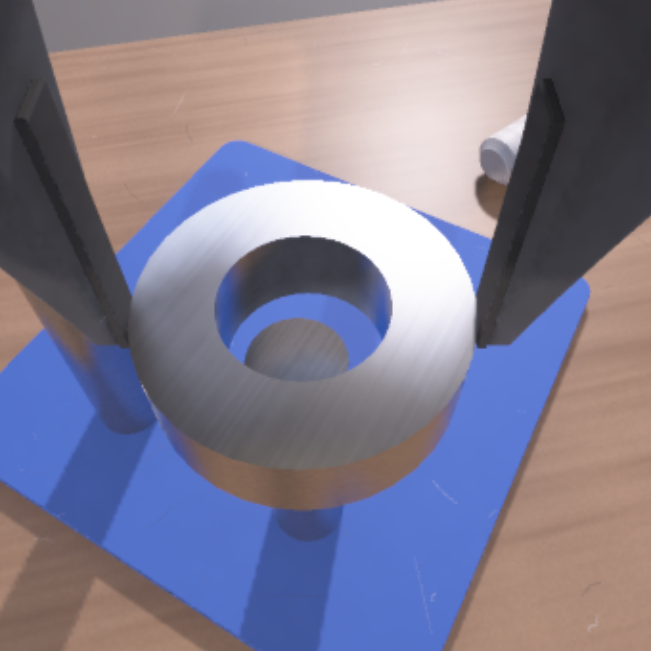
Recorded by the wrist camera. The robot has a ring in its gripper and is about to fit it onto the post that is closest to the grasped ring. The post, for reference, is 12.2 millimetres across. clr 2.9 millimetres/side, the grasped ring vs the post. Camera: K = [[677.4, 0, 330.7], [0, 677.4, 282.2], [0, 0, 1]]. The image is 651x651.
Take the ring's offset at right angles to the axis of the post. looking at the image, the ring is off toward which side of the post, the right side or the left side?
the right side
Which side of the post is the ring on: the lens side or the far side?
the lens side
